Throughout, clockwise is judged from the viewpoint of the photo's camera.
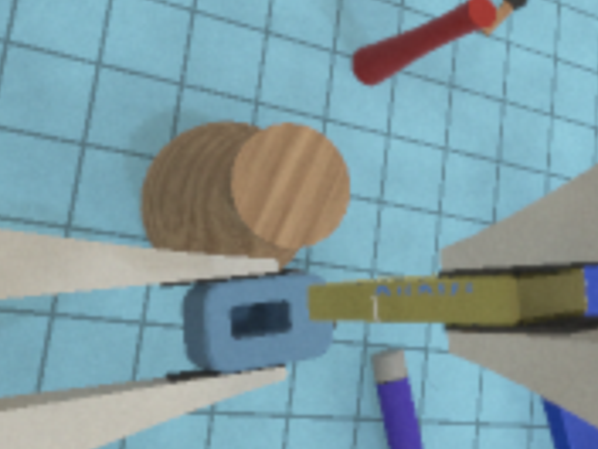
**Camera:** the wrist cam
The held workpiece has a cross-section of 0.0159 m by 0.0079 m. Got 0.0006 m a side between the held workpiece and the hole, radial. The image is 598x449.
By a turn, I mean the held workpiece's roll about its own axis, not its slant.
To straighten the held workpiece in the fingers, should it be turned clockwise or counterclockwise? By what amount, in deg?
0 degrees
